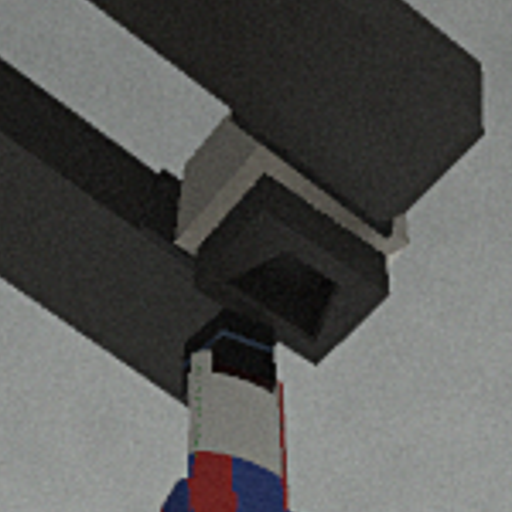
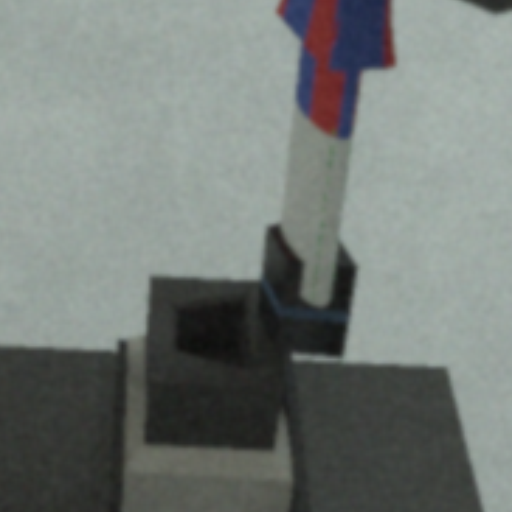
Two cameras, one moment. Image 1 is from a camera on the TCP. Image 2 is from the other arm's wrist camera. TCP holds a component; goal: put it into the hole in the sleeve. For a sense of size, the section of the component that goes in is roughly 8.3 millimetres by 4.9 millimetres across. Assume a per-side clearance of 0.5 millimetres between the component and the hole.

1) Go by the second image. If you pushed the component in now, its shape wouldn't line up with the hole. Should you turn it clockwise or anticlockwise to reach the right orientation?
Turn it clockwise.
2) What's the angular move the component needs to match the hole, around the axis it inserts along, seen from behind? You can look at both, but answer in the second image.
12.1 degrees clockwise
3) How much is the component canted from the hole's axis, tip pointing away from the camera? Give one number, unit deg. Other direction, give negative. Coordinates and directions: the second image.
-1.7
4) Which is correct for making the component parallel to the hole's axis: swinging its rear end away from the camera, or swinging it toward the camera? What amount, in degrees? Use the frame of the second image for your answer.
1.7° toward
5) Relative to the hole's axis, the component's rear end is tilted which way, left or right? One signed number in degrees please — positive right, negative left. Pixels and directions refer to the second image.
-1.4
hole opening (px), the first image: [290, 291]
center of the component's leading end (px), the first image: [237, 336]
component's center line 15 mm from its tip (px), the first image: [238, 442]
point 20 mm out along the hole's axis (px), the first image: [289, 434]
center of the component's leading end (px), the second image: [295, 332]
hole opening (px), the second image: [212, 328]
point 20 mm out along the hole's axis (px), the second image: [237, 100]
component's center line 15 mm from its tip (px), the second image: [317, 161]
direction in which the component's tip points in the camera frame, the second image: [-0.01, 0.84, 0.54]
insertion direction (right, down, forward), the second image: [-0.03, 0.82, 0.57]
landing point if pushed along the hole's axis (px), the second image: [294, 340]
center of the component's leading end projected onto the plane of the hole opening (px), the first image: [237, 331]
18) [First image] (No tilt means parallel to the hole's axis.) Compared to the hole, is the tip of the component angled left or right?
Left.
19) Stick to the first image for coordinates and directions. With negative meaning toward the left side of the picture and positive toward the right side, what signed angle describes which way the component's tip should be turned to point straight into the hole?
+2.2°
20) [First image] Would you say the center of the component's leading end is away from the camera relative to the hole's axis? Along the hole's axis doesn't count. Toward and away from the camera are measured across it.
yes
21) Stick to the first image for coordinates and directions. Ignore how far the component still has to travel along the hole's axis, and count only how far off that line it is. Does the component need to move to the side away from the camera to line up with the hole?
No
